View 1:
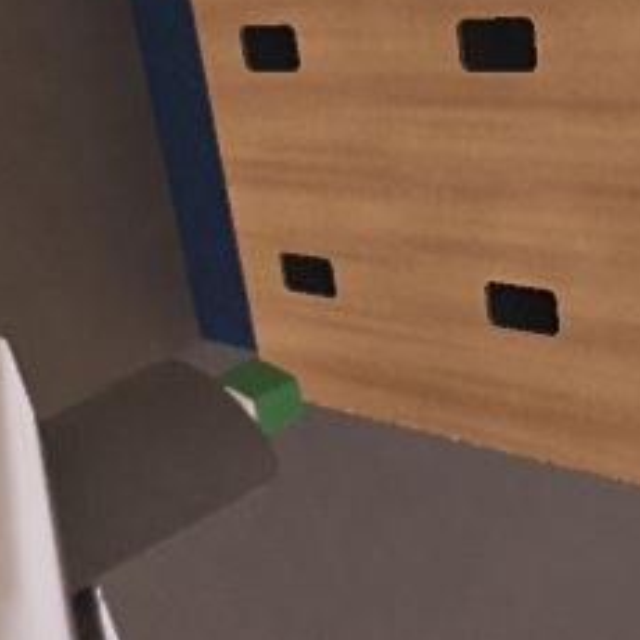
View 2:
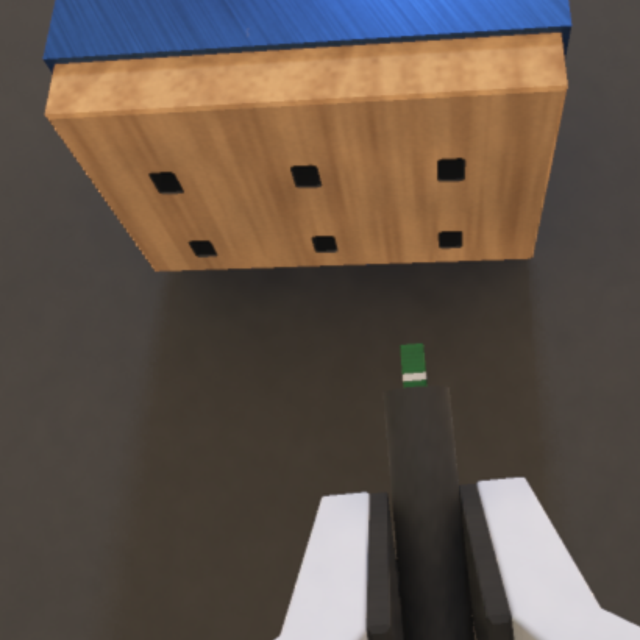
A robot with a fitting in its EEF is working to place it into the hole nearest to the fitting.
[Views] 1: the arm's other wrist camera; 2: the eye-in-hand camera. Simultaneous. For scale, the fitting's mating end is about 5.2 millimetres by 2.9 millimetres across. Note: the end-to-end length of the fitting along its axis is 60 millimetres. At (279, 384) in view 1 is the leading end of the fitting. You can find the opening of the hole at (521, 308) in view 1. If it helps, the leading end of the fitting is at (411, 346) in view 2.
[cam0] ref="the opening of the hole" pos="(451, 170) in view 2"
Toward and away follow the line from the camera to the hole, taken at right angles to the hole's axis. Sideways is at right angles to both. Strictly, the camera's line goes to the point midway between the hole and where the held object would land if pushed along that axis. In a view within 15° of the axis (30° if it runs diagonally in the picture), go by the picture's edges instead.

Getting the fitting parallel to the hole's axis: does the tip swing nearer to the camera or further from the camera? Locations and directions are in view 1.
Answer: further

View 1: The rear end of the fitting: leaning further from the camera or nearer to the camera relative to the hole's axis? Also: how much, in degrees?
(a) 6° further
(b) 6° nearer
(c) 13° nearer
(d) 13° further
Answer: d

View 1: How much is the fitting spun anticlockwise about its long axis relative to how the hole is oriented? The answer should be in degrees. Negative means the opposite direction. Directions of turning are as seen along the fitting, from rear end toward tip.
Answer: 0

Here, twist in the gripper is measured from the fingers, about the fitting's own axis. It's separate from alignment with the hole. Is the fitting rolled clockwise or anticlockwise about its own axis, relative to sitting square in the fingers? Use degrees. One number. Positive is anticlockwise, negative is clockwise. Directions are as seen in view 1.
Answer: +1

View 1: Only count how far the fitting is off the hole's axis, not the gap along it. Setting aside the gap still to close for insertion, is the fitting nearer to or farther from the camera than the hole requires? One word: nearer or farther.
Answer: nearer

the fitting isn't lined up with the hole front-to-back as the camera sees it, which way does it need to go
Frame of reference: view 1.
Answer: back, away from the camera
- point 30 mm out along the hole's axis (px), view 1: (252, 494)
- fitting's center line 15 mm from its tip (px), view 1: (86, 486)
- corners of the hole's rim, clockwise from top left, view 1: (486, 283), (553, 293), (557, 334), (490, 323)
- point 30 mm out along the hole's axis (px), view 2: (461, 379)
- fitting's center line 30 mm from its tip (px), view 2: (435, 600)
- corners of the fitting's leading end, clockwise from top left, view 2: (399, 345), (423, 343), (423, 347), (401, 349)
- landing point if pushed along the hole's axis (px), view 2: (407, 173)
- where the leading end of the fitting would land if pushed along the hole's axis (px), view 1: (509, 234)

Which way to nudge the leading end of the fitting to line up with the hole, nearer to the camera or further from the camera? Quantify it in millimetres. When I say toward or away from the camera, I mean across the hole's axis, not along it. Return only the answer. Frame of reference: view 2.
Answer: 0 mm

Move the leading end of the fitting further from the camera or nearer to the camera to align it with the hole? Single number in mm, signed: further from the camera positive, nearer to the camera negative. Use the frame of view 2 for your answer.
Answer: 0
